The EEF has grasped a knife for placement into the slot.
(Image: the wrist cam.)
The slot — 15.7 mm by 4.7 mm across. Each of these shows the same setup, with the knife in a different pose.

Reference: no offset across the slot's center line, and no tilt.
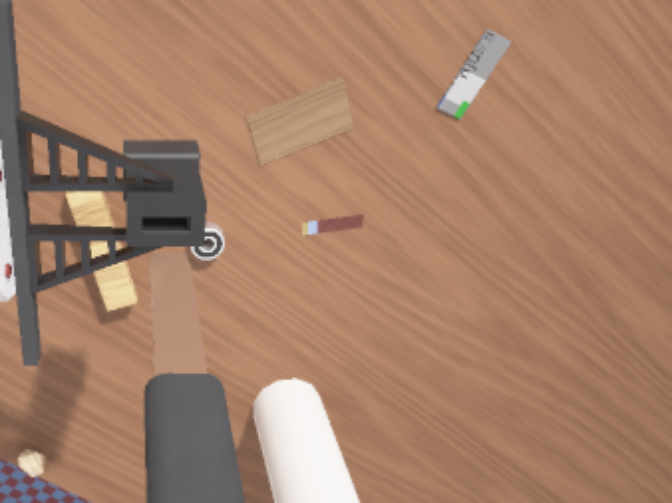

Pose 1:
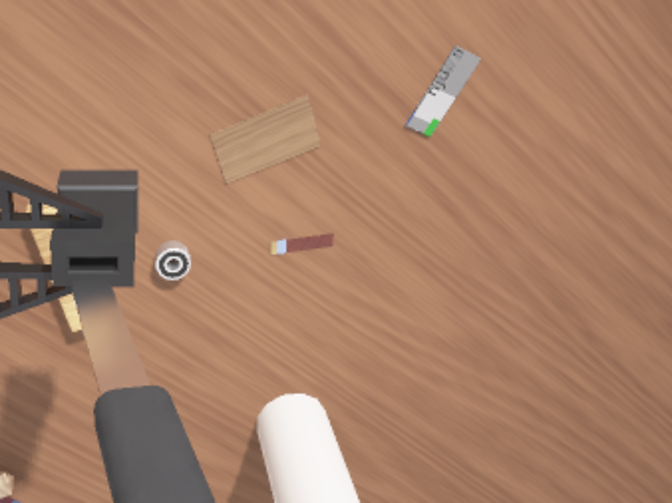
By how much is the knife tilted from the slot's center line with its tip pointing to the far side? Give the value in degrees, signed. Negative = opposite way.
5
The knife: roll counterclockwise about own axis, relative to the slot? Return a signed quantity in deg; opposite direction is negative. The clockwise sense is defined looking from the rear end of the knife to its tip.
0
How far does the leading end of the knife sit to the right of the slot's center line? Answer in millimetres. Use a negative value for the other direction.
-0.8
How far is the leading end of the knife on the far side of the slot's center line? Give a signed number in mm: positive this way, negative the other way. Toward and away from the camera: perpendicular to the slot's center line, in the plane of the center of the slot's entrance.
2.5
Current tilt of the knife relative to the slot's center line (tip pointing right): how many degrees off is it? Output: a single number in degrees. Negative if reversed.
-10
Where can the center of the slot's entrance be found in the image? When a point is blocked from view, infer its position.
(92, 264)
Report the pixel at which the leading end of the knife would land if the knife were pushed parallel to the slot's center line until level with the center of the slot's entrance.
(89, 271)

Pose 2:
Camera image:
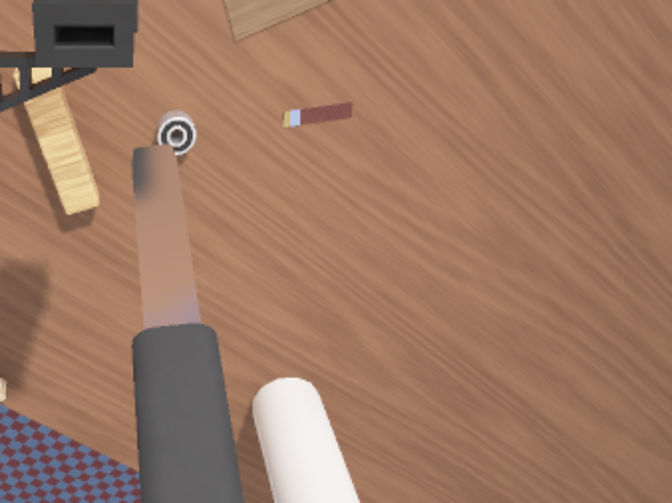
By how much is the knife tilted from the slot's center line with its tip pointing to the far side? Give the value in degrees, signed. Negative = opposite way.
-12
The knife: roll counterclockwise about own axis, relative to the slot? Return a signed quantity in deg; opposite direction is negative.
7
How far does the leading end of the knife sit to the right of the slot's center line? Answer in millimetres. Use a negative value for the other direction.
19.7
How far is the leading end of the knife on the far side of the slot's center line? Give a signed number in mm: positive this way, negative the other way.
23.9
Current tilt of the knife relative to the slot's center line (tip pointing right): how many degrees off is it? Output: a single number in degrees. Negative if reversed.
-3
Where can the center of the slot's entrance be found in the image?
(83, 36)
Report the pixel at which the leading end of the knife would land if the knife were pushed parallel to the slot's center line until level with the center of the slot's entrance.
(151, 130)

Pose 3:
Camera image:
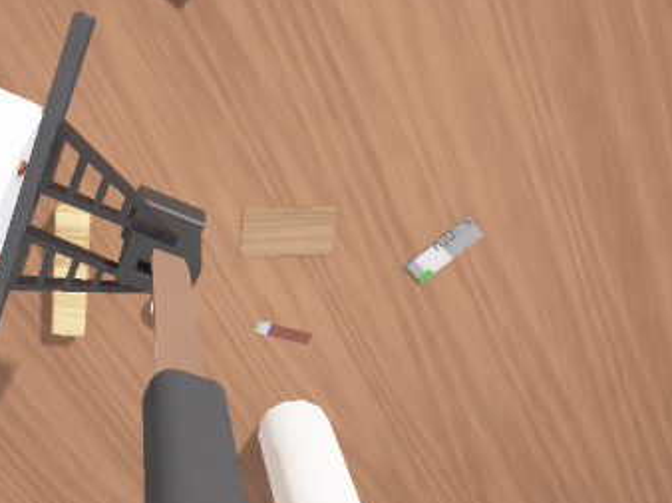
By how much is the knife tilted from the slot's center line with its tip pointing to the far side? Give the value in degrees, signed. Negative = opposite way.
-4
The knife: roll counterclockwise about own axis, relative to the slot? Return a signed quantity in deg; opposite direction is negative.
1
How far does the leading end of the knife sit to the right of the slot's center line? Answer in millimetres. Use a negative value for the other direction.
3.0
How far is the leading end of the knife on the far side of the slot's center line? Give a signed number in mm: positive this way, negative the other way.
-15.6
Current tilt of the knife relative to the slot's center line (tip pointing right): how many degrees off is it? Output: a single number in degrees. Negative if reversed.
-5
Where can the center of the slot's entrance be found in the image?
(157, 274)
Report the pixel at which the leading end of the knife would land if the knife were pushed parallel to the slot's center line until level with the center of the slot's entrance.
(170, 232)
